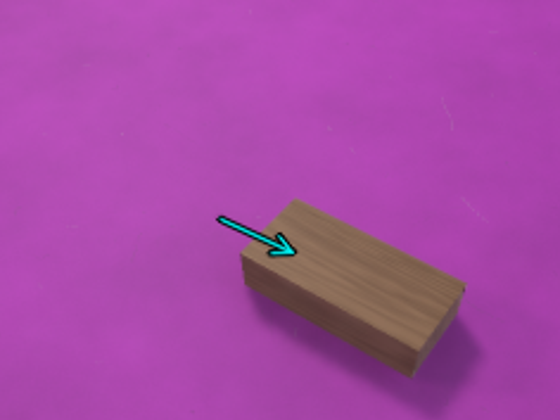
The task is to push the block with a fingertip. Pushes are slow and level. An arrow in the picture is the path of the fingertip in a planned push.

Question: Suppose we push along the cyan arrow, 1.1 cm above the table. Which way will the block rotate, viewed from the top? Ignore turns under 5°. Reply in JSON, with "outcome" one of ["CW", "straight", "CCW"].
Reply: {"outcome": "straight"}
